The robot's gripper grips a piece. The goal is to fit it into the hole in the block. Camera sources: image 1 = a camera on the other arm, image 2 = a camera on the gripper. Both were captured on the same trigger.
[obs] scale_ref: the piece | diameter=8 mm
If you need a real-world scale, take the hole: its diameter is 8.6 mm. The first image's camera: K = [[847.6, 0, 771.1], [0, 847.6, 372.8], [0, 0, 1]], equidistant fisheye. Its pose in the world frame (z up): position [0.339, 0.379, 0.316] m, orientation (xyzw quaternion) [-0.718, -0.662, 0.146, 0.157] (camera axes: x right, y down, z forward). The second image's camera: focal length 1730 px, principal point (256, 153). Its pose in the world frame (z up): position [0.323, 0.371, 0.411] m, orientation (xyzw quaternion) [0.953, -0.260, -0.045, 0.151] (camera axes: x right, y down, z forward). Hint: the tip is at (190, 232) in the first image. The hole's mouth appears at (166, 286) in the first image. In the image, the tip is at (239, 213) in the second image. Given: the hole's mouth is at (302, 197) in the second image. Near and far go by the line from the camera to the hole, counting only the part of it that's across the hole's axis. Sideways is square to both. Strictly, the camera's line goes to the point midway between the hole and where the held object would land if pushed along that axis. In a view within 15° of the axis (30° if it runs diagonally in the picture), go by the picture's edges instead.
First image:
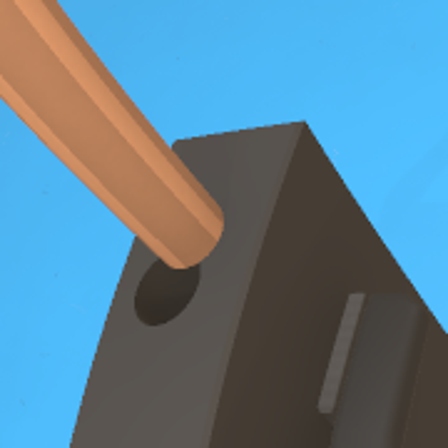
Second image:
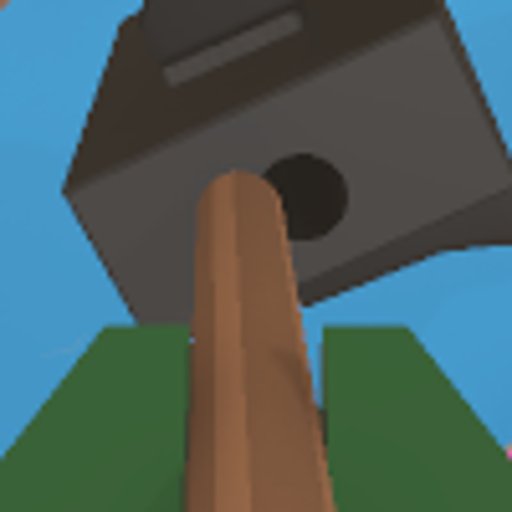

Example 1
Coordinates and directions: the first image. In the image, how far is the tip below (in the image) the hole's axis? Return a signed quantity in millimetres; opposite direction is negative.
-5.6
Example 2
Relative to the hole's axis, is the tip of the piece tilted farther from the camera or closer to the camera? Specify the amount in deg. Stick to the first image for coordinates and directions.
Farther, 7°
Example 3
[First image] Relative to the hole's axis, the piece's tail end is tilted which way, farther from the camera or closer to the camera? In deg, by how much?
Closer, 7°
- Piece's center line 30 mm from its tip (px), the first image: (23, 44)
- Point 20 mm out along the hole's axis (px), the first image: (46, 166)
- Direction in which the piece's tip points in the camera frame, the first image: [-0.09, 0.34, 0.94]
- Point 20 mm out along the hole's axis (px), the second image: (306, 278)
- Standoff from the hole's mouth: 0.6 mm
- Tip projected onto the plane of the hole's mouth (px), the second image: (239, 211)
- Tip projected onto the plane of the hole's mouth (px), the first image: (193, 235)
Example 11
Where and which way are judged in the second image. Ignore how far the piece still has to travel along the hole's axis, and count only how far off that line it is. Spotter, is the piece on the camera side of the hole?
No
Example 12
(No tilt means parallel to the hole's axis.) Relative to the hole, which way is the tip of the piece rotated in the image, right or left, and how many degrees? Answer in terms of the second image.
Left, 2 degrees
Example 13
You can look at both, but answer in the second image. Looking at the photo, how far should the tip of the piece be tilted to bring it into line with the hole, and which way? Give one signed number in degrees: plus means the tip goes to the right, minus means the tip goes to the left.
2°
